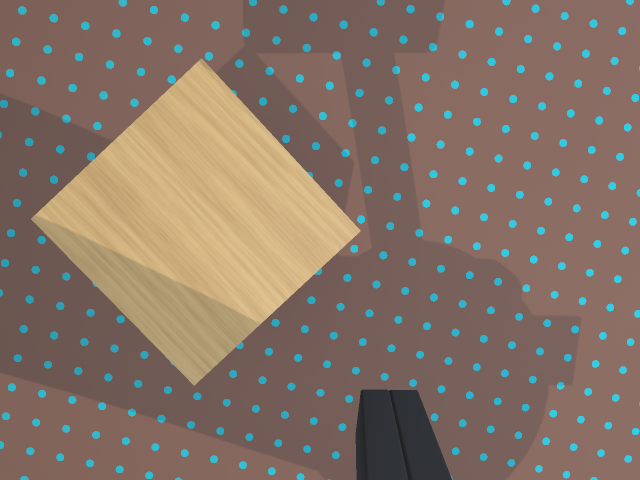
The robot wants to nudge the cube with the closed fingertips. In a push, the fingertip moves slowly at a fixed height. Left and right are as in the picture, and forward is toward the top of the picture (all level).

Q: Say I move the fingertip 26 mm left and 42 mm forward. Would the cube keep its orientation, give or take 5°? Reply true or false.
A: false
